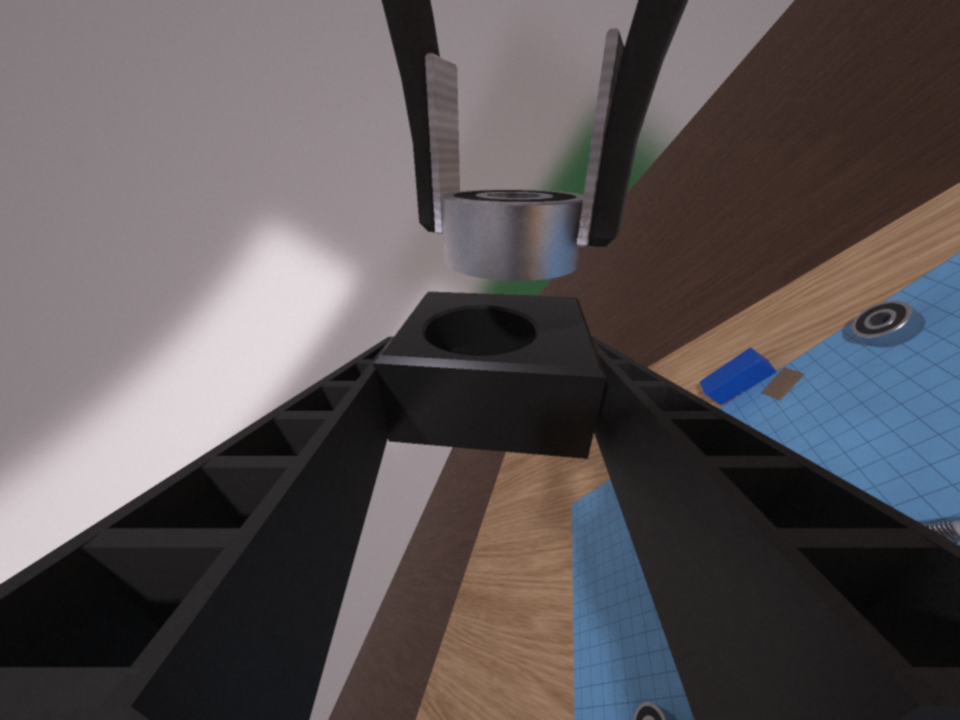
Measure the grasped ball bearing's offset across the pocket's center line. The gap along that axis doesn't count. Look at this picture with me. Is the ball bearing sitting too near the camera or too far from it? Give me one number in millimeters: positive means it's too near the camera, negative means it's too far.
+6.3 mm
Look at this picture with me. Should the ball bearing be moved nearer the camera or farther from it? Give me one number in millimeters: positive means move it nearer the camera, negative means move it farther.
-6.3 mm
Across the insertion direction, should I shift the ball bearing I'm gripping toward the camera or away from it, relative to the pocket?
I should shift it away from the camera.
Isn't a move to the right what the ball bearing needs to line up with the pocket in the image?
No
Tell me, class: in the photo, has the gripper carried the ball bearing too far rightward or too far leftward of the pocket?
It has carried it too far rightward.
